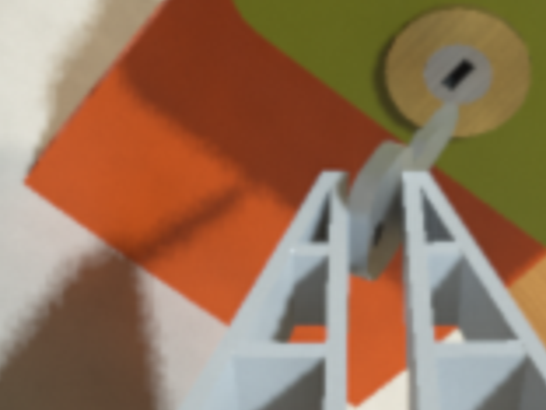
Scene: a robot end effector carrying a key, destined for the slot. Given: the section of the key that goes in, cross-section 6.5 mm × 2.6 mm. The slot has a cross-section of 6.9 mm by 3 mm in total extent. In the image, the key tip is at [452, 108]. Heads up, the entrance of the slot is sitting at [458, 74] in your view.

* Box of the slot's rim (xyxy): [439, 57, 476, 91]
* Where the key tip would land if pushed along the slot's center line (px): [453, 78]

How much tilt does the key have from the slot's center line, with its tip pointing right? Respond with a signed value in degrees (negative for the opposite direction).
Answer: 17

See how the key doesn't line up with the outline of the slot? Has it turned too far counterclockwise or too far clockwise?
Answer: counterclockwise
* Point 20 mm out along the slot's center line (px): [455, 133]
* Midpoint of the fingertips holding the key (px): [374, 197]
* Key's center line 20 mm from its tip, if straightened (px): [448, 172]

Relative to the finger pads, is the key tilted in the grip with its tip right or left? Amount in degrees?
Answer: 23° right
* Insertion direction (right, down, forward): [0.11, -0.41, 0.91]
